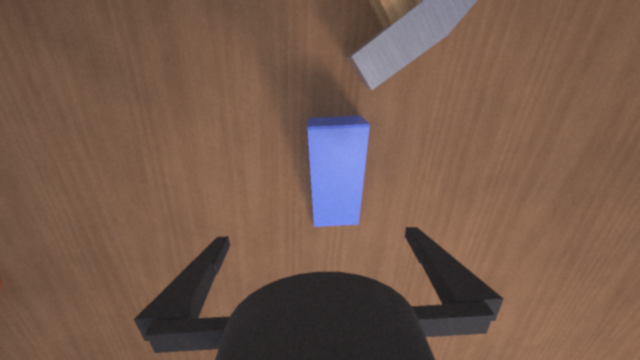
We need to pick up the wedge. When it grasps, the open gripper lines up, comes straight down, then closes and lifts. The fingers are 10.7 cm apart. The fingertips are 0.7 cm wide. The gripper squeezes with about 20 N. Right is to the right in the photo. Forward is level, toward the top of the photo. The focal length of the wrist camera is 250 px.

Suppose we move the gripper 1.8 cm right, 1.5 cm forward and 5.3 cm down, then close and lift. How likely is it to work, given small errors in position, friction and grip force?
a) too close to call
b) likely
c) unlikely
b

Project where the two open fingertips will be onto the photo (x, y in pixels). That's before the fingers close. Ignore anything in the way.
(270, 180) and (406, 174)

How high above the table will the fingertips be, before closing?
1.6 cm

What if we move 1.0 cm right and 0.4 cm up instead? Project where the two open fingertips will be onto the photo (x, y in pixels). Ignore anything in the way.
(245, 243) and (423, 234)

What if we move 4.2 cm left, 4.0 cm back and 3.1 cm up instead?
(146, 336) and (339, 325)

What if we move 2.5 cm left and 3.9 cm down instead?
(211, 208) and (354, 201)

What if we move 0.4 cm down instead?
(231, 236) and (402, 227)

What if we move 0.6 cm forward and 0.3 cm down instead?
(229, 228) and (404, 220)

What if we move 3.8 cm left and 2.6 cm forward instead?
(153, 204) and (344, 195)

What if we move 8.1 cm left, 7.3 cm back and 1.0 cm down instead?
(139, 313) and (281, 305)

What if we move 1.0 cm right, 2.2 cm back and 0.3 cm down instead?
(250, 263) and (412, 255)
